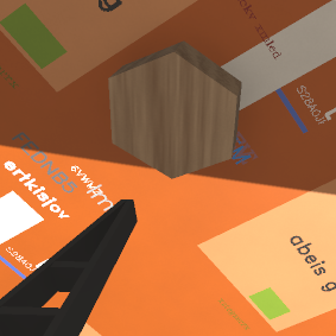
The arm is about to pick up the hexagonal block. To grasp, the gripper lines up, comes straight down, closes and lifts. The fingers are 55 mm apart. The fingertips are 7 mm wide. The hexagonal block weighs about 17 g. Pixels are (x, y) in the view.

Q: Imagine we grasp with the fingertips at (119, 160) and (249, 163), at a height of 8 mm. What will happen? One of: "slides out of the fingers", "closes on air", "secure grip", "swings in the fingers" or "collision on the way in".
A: slides out of the fingers
